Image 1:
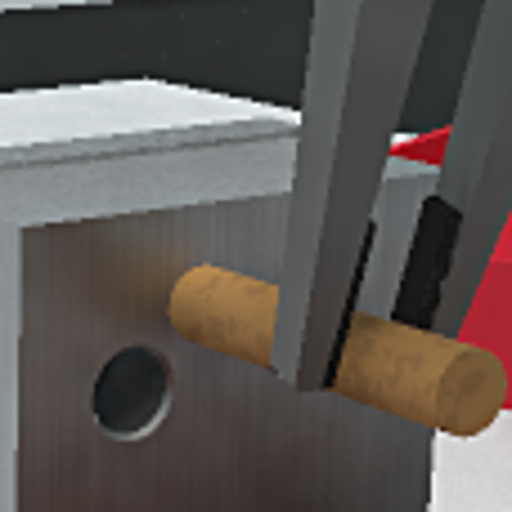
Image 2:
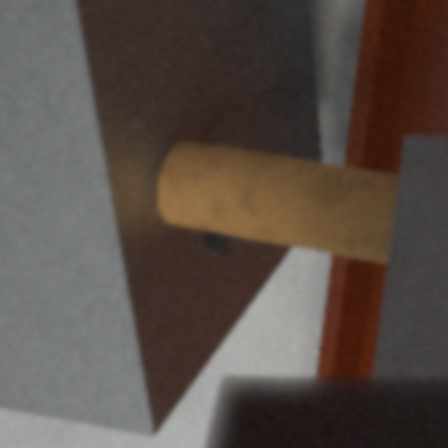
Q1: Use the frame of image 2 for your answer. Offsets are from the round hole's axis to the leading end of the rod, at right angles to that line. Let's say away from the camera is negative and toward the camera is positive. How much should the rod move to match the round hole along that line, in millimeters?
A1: -12.8 mm
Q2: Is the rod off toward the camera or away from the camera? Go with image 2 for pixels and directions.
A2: toward the camera
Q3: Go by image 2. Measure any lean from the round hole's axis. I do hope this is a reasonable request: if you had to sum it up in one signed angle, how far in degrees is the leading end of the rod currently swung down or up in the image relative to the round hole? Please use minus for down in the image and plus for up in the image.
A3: +3°
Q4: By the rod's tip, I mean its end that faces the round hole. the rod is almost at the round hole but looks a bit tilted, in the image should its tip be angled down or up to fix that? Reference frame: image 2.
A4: its tip should be angled down.
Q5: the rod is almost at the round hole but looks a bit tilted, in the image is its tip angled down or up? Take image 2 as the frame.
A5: its tip is angled up.
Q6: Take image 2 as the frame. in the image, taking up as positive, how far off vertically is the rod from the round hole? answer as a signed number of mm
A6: +2.3 mm
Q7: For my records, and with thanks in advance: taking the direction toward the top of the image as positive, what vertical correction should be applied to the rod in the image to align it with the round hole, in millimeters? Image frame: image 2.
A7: -2.3 mm
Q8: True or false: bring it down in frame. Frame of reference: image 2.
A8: True
